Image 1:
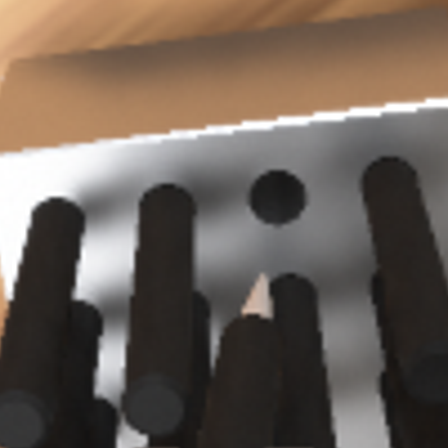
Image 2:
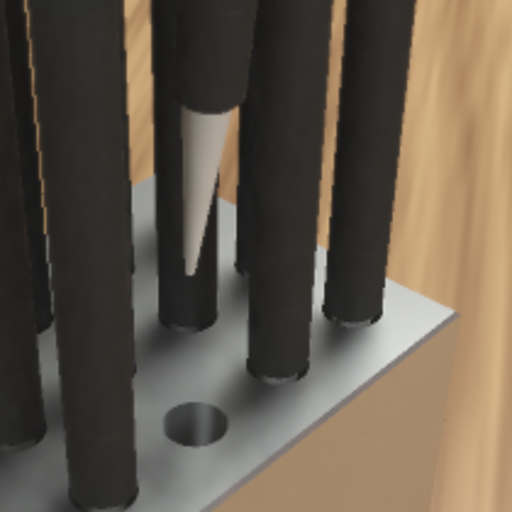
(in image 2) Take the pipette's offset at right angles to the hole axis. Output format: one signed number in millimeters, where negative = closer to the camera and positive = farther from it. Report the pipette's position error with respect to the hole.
4.8

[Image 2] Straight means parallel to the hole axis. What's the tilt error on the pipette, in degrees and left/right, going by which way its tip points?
5.2° left

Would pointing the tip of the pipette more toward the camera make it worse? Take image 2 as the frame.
Yes

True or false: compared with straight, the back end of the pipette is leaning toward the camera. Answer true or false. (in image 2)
false

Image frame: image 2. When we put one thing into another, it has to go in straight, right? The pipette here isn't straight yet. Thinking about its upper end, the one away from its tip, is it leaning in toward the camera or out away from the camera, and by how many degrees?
Out away from the camera, 1.7 degrees.
